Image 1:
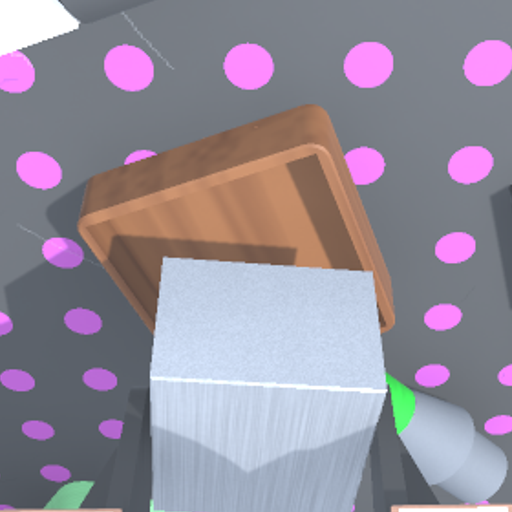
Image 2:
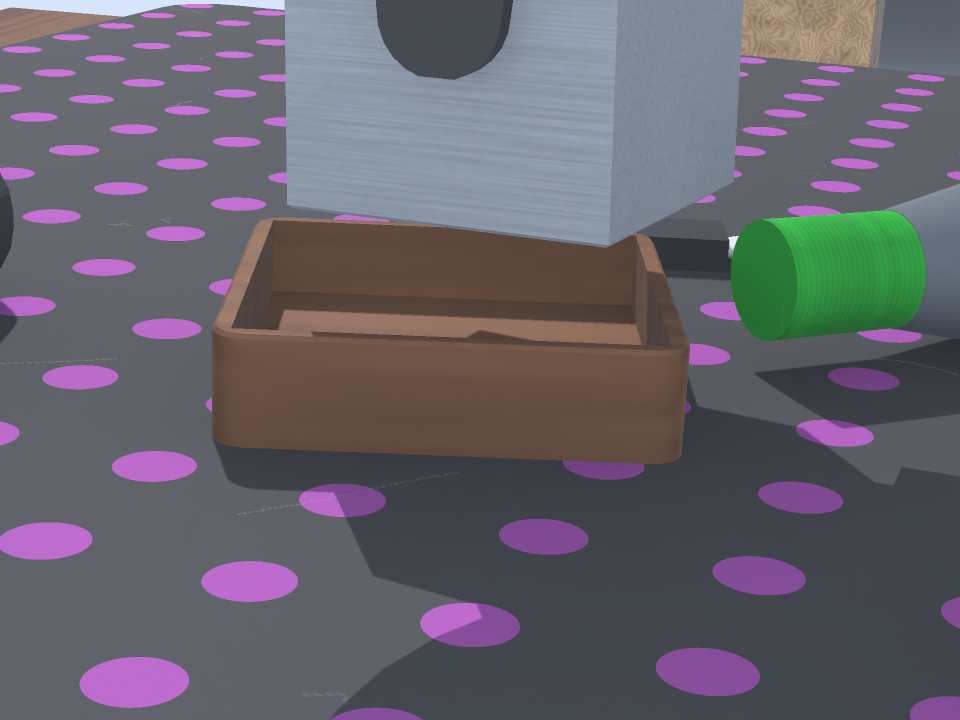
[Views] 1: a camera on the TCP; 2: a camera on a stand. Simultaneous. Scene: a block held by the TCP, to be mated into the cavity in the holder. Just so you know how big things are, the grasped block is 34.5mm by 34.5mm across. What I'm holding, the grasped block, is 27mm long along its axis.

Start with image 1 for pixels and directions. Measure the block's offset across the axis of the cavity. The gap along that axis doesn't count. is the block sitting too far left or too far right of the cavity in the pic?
too far right
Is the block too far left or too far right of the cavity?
right
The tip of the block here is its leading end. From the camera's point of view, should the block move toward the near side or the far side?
Toward the near side.
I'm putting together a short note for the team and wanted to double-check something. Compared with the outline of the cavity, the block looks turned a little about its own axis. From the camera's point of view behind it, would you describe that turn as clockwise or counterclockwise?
Clockwise
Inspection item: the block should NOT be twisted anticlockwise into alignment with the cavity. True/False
False
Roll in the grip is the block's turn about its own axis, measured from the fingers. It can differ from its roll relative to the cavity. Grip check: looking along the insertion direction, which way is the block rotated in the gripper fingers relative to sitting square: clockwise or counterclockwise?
Clockwise
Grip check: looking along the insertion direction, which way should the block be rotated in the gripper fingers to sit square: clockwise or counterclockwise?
Counterclockwise
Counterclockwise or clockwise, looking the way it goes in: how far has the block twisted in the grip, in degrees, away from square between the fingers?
clockwise, 7 degrees
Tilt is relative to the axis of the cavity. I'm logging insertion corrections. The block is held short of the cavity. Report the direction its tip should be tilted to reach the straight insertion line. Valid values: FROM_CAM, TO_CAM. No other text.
TO_CAM
